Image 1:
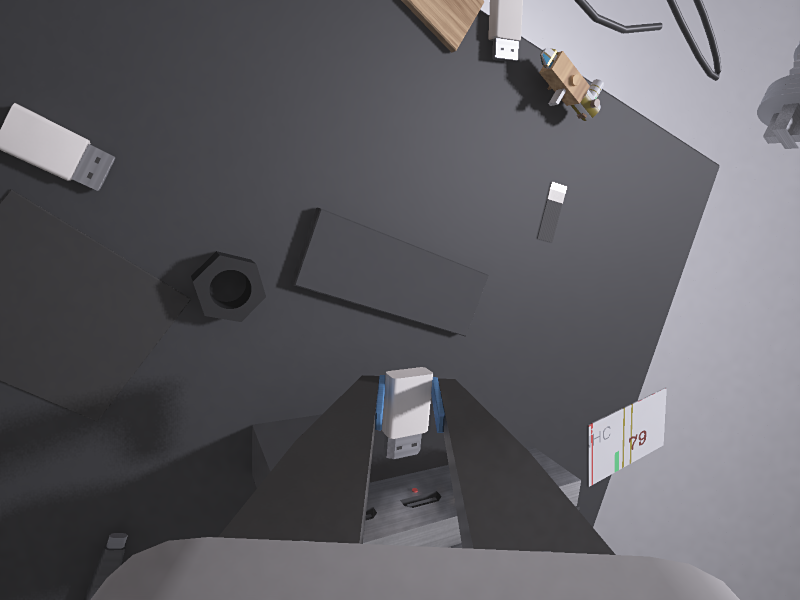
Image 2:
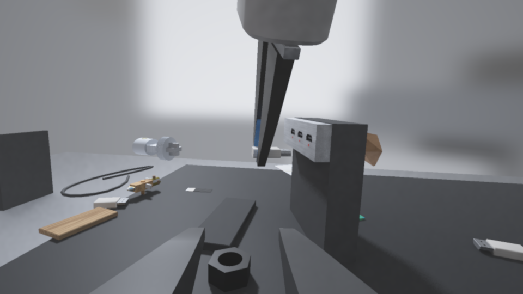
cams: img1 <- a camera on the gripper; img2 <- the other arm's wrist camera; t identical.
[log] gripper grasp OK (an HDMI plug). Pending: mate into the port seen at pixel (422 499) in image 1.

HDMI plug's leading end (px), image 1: (403, 454)
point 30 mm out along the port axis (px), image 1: (429, 418)
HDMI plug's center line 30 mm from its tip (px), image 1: (409, 376)
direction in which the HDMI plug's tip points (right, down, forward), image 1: [-0.07, 0.98, 0.21]
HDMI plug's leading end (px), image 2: (289, 152)
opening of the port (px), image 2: (300, 134)
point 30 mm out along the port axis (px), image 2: (265, 133)
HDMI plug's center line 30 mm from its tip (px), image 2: (254, 152)
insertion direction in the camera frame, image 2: [0.99, 0.01, 0.12]
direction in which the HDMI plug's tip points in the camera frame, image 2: [0.99, 0.01, 0.12]
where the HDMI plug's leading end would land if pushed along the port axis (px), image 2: (299, 152)
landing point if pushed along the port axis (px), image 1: (401, 474)
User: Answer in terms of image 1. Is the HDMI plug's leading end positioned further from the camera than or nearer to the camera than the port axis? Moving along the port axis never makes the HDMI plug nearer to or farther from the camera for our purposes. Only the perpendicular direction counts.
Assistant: further
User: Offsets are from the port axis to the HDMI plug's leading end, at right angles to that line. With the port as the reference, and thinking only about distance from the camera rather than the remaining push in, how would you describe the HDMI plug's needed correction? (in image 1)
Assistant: Closer to the camera
